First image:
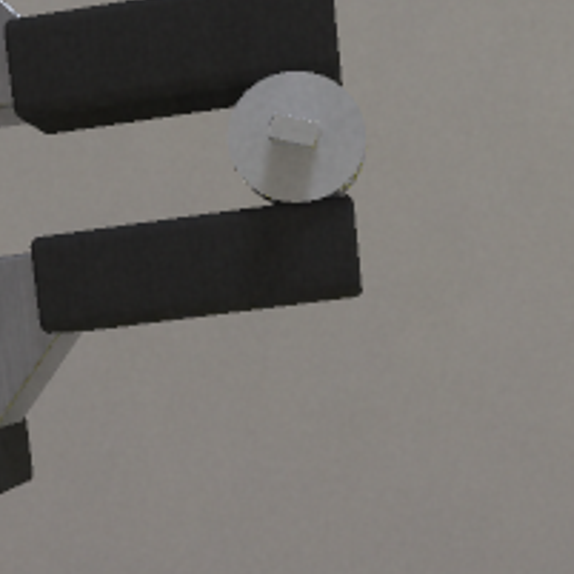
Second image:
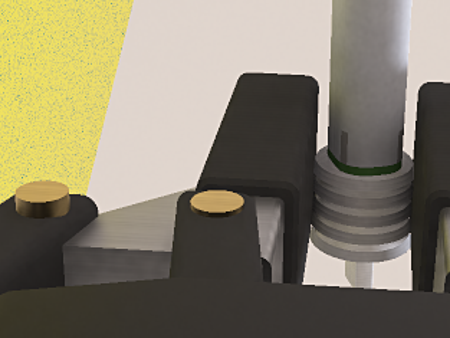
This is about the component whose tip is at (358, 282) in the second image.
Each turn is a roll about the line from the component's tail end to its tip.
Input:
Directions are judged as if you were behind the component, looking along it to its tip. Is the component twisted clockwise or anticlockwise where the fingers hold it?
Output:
Anticlockwise

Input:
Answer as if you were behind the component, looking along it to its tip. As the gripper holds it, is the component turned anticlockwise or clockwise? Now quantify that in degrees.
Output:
19 degrees anticlockwise

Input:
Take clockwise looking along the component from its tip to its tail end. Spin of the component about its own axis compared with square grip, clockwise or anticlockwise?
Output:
Clockwise

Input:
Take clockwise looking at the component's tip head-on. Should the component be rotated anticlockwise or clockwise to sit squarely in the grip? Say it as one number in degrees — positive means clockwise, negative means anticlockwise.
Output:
-19

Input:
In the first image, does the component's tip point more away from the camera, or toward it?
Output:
Toward
